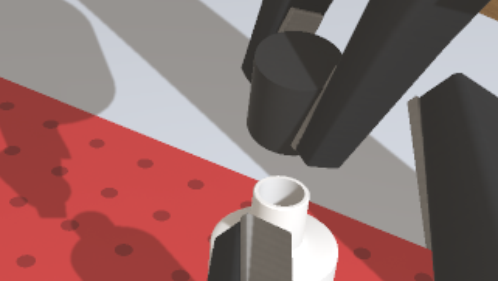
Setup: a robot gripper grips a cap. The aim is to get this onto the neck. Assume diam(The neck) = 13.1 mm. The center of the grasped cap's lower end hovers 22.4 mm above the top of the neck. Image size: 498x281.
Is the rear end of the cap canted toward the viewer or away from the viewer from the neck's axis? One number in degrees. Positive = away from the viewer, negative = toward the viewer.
-11
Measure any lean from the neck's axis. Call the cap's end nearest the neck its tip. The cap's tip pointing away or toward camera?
away
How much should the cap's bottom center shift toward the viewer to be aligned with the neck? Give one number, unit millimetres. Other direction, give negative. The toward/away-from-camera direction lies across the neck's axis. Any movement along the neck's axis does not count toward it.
-7.3
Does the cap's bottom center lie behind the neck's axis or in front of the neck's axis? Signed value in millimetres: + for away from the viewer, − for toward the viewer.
-7.3
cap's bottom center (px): (288, 126)
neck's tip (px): (281, 191)
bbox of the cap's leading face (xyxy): [246, 97, 330, 156]
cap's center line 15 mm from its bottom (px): (298, 70)
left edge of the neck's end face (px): (253, 188)
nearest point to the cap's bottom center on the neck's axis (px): (292, 108)
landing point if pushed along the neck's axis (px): (277, 211)
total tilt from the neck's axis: 11 deg
